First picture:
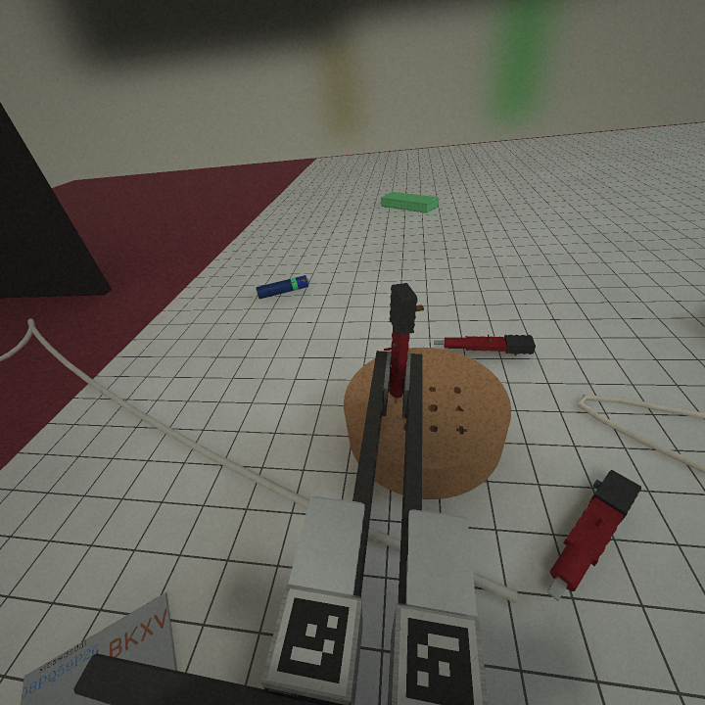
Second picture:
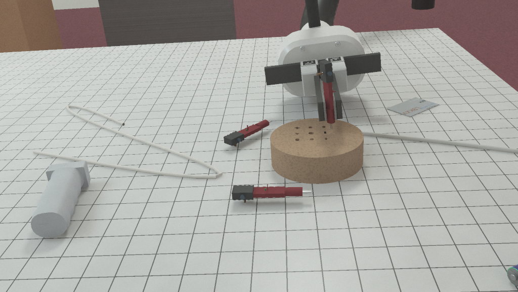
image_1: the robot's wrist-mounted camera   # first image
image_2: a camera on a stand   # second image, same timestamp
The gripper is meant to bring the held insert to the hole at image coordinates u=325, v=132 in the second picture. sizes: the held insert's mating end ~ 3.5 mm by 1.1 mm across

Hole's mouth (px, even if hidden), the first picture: (407, 406)
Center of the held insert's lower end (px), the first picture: (395, 401)
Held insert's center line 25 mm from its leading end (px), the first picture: (398, 359)
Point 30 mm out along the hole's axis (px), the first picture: (406, 355)
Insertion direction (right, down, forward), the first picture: [0.10, 0.78, 0.62]
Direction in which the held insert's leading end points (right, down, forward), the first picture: [0.02, 0.77, 0.63]
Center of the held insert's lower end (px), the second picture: (331, 128)
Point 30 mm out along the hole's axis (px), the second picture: (324, 98)
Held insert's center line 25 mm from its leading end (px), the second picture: (328, 100)
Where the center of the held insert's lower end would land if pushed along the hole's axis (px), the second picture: (331, 132)
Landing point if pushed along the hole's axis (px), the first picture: (395, 406)

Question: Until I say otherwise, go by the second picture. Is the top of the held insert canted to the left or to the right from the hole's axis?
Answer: Left

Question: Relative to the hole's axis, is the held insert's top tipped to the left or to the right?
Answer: Left

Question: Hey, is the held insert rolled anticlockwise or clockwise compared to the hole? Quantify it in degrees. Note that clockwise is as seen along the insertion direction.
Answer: Unclear from this view: probably between 1° clockwise and 39° anticlockwise. I'd look again from closer, or from another side.

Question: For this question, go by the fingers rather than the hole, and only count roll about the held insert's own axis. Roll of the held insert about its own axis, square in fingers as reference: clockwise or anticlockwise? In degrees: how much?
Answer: Hard to tell from this view: probably between 9° anticlockwise and 49° anticlockwise. I'd look again from closer, or from another side.

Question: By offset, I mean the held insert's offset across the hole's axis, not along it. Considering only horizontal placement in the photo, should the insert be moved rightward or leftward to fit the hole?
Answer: It should be moved leftward.

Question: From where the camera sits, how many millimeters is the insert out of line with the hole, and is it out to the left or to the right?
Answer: 5.3 mm, to the right

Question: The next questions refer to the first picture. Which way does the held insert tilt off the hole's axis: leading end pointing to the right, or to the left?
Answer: Left

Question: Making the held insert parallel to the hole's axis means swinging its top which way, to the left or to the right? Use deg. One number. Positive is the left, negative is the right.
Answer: 5
